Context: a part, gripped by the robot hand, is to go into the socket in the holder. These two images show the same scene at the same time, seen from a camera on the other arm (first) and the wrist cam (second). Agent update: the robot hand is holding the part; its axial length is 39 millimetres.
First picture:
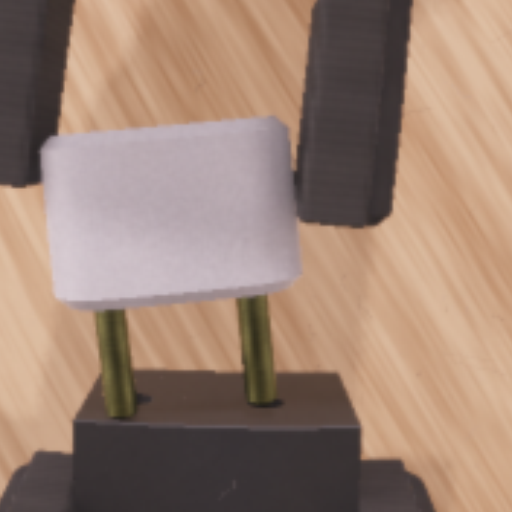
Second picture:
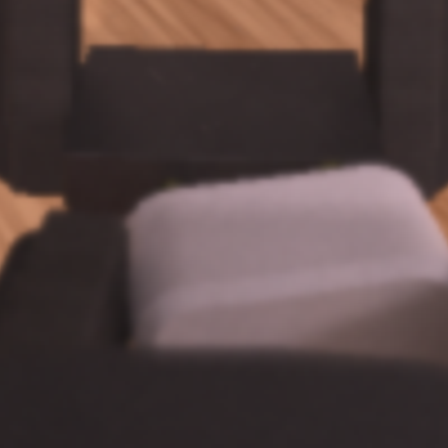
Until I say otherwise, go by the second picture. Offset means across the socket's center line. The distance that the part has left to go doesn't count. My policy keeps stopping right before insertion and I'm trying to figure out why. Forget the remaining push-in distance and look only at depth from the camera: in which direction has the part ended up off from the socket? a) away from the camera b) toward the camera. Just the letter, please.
b

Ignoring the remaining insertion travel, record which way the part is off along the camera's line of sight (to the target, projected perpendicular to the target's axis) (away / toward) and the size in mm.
Toward, 7.6 mm

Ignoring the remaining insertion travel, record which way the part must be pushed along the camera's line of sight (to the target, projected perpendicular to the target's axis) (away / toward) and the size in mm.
Away, 7.6 mm

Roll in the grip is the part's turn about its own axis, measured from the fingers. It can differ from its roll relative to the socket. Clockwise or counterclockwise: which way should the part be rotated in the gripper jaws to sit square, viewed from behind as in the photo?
Clockwise

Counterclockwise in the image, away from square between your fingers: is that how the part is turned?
Yes

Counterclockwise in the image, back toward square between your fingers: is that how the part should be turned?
No

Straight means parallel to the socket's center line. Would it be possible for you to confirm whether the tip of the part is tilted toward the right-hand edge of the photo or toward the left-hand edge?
It is tilted toward the left-hand edge.

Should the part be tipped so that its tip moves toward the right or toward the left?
Its tip should move toward the right.

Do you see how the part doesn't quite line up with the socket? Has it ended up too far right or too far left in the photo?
It's ended up too far right.

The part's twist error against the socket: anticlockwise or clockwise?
The twist error is anticlockwise.

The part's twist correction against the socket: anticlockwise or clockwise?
The twist correction is clockwise.
